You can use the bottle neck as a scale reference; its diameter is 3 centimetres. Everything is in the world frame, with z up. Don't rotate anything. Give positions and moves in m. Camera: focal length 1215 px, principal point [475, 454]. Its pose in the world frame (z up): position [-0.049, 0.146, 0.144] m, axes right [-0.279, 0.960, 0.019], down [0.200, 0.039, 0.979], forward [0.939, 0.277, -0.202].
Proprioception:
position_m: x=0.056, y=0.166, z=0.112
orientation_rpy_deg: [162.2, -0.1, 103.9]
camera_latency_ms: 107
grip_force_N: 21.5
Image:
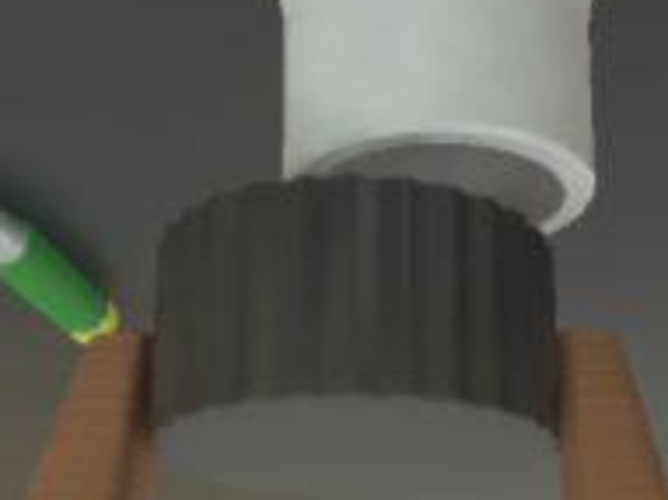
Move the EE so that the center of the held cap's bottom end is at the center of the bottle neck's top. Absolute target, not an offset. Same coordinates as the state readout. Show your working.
Now at x=0.056, y=0.166, z=0.112
Move by x=0.003, y=0.009, z=-0.009
x: 0.056 + 0.003 = 0.059
y: 0.166 + 0.009 = 0.175
z: 0.112 - 0.009 = 0.103
Answer: x=0.059, y=0.175, z=0.103
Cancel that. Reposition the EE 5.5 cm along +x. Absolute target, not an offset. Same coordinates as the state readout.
x=0.111, y=0.166, z=0.112
